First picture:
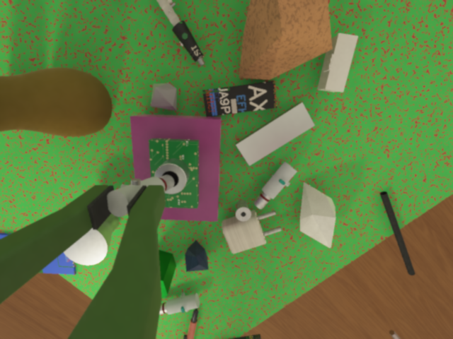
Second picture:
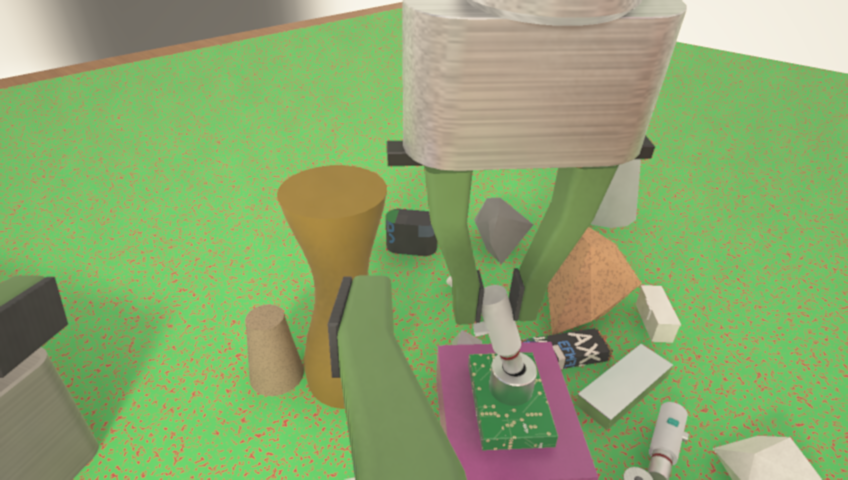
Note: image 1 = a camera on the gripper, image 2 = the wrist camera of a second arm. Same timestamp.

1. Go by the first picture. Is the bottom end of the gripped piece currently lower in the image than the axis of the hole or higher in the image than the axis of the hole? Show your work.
Leading end at [168, 181], hole at [170, 179]
Gap along the axis ≈ 2.3 mm
Pushed straight in, it lands at [168, 180]
Its miss has a component of 1.5 px toward the bottom of the picture
Scale that way ≈ 1.33 px/mm
Offset = 1.5 / 1.33 = 1.1 mm
Answer: lower

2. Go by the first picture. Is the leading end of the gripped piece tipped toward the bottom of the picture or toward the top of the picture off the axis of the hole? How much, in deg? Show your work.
Leading end at [168, 181]
30 mm back along its center line: [140, 193]
If it were straight, that would be at [155, 198]
The difference has a component of 4.0 px toward the top of the picture
At about 1.6 px/mm, that's 4.0 / 1.6 = 2.5 mm
Its back end leans asin(2.5 / 30) = 5° that way, so its leading end points toward the bottom of the picture
Answer: down, 5°

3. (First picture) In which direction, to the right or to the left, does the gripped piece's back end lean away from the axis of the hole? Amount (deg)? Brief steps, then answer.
Leading end at [168, 181]
30 mm back along its center line: [140, 193]
If it were straight, that would be at [155, 198]
The difference has a component of 15.8 px to the left
At about 1.72 px/mm, that's 15.8 / 1.72 = 9.2 mm
Its back end leans asin(9.2 / 30) = 18° that way, so its leading end points to the right
Answer: left, 18°
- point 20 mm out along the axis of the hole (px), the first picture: [162, 189]
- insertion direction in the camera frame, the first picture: [0.00, -0.28, 0.96]
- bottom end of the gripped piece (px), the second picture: [513, 366]
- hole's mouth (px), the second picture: [514, 367]
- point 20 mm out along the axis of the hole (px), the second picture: [518, 339]
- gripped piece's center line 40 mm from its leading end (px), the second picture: [495, 307]
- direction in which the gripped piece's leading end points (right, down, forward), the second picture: [0.30, 0.81, 0.50]
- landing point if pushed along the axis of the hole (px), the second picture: [513, 369]
